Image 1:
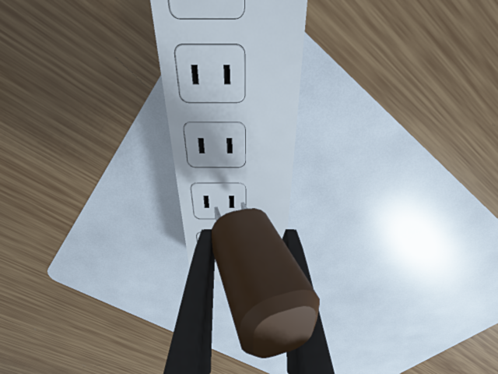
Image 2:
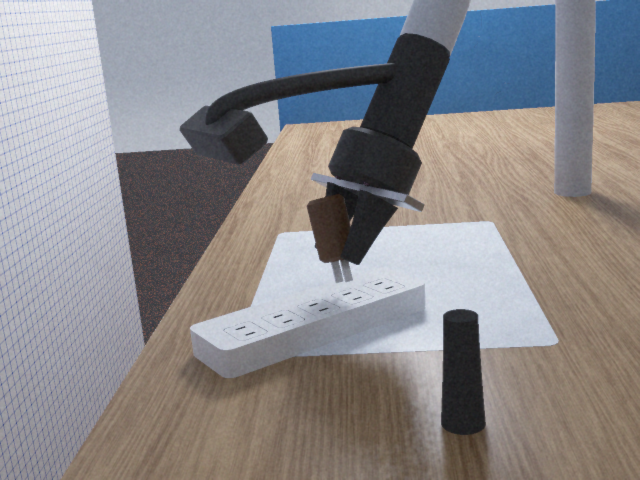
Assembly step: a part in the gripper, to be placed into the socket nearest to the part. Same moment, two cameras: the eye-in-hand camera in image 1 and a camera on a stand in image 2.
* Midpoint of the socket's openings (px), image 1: (219,201)
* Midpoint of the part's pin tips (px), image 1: (229,209)
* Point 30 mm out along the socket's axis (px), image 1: (212,241)
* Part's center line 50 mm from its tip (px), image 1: (267,295)
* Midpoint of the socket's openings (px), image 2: (352,296)
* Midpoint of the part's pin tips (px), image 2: (344,281)
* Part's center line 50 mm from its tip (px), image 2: (328,215)
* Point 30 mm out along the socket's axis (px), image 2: (349,257)
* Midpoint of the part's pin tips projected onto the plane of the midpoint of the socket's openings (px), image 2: (345,294)
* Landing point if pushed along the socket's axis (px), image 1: (230,198)
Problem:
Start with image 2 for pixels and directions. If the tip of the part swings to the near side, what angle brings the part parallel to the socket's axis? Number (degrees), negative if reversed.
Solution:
-15.0
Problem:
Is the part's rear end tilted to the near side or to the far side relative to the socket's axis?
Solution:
Far side
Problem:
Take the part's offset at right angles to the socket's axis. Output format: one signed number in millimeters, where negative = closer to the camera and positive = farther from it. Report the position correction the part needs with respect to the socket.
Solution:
-3.7
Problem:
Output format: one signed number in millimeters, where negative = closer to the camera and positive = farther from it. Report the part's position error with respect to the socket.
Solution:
3.7
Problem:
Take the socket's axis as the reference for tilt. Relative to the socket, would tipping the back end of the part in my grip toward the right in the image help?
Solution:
Yes
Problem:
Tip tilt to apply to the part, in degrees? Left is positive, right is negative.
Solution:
+9.5°
